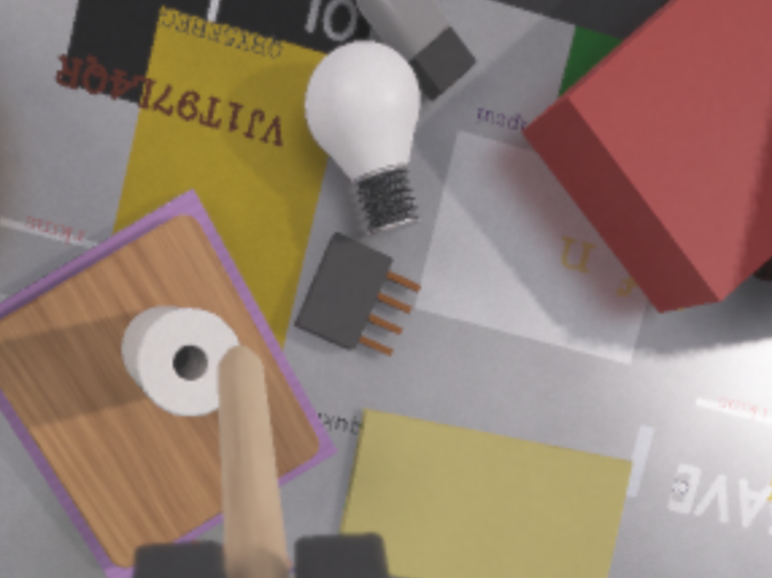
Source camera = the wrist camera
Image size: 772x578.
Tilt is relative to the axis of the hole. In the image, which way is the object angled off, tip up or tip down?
Tip up
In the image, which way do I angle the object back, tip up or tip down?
Tip down
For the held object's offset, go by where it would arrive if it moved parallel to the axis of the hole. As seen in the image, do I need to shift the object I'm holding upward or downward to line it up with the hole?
downward
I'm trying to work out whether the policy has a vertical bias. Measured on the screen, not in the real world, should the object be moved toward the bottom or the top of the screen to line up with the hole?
Bottom
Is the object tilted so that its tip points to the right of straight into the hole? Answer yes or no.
yes
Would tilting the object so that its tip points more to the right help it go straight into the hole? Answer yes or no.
no
